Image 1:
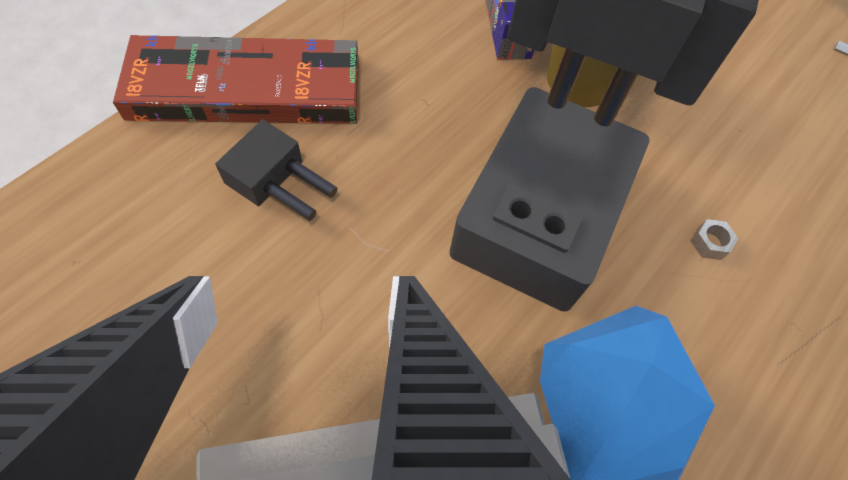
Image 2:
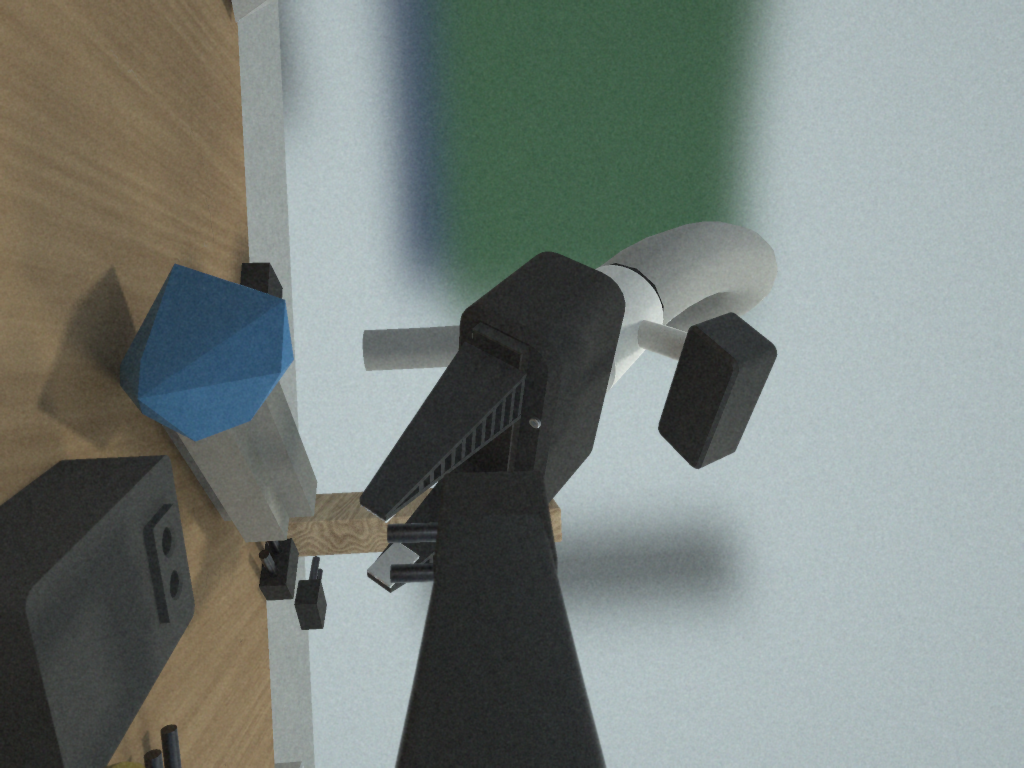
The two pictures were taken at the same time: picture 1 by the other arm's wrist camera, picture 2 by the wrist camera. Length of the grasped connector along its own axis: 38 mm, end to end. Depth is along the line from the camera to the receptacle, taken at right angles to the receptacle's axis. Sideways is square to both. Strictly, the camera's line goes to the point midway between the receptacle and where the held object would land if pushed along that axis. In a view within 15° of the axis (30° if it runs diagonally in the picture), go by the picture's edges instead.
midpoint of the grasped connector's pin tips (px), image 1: (580, 110)
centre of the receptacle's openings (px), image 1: (538, 216)
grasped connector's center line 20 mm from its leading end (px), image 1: (608, 45)
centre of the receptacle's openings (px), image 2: (172, 562)
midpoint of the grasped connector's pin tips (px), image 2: (389, 553)
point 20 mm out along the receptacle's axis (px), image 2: (254, 557)
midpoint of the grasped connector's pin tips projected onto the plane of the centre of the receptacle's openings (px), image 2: (175, 566)
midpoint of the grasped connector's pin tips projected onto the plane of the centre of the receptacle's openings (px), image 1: (531, 216)
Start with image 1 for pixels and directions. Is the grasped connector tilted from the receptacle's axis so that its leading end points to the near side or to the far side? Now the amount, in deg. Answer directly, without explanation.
2.6° to the near side
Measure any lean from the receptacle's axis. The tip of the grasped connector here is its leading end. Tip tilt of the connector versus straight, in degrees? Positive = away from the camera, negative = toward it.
-2.6°
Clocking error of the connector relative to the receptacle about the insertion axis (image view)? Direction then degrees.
CCW 2.8 deg
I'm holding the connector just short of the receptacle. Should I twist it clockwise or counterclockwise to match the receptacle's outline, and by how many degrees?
Clockwise, 2.8 degrees.
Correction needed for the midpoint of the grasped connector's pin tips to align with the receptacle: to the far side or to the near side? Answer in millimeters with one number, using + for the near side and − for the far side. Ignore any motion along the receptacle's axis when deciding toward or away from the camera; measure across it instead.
-1
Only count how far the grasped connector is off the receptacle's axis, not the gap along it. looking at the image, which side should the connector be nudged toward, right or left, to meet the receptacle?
right
